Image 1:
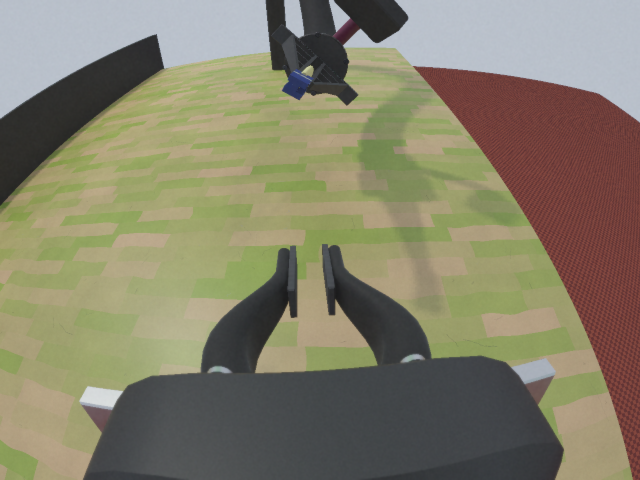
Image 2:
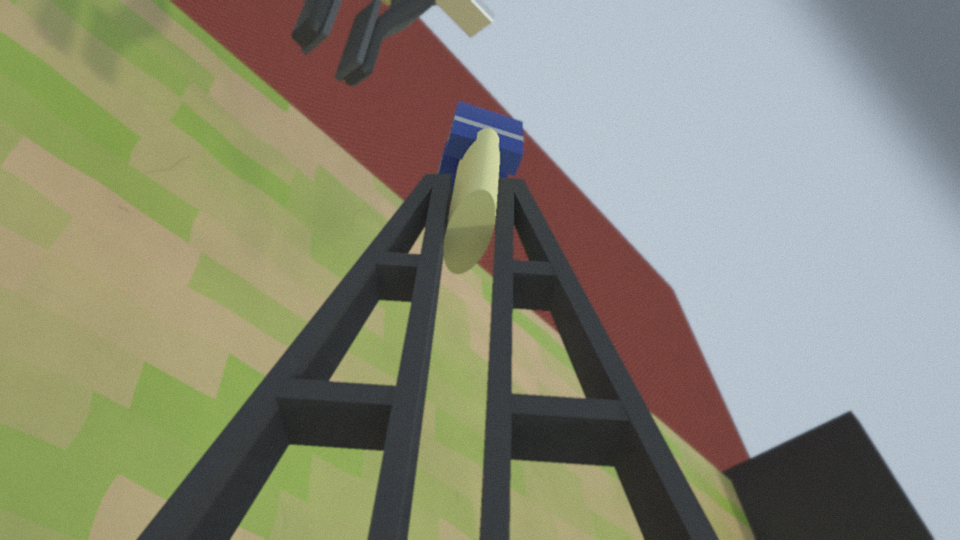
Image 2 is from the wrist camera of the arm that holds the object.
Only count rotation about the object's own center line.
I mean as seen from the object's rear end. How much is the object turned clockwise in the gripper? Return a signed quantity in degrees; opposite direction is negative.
15
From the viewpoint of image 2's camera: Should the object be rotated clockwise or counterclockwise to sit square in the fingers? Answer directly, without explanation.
counterclockwise
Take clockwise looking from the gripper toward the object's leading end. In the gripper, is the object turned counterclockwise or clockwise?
clockwise
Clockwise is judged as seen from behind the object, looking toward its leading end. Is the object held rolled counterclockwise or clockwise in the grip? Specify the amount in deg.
clockwise, 15°
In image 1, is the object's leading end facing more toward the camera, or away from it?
toward
